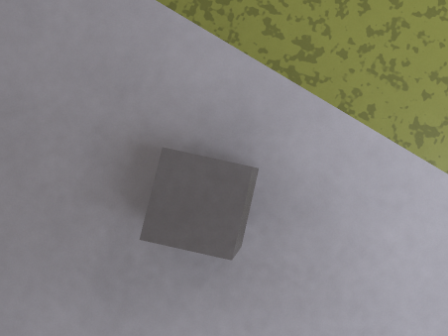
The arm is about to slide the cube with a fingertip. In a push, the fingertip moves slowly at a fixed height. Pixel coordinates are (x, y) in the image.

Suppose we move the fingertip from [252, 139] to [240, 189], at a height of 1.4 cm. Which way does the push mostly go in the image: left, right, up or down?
down

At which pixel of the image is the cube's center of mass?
[204, 200]

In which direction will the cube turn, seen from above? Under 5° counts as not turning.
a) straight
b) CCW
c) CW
c
